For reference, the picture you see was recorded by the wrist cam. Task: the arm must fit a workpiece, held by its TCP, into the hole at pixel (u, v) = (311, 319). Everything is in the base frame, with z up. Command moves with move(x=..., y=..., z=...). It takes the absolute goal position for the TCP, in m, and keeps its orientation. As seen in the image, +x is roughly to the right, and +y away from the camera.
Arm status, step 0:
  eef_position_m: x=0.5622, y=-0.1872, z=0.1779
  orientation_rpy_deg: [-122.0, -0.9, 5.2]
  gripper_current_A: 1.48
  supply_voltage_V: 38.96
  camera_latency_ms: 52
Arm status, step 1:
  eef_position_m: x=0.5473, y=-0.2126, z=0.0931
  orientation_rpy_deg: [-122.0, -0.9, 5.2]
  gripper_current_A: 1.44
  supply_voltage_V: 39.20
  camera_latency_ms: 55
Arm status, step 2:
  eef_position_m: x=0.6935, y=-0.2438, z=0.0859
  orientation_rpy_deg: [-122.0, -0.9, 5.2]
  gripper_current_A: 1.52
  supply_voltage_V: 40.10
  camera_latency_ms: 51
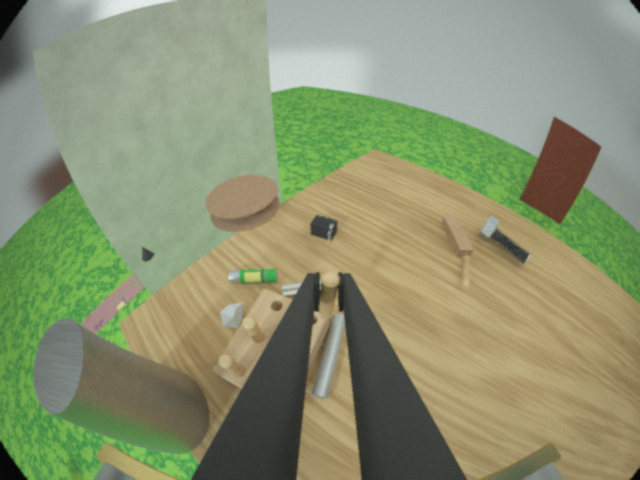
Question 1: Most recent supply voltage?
40.10 V
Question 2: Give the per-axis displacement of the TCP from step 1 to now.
x=0.1462, y=-0.0312, z=-0.0072
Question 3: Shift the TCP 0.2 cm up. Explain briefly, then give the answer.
Now at x=0.6935, y=-0.2438, z=0.0859
Move by x=0.0000, y=0.0000, z=0.0020
x: 0.6935 + 0.0000 = 0.6935
y: -0.2438 + 0.0000 = -0.2438
z: 0.0859 + 0.0020 = 0.0879
Final answer: move(x=0.6935, y=-0.2438, z=0.0879)
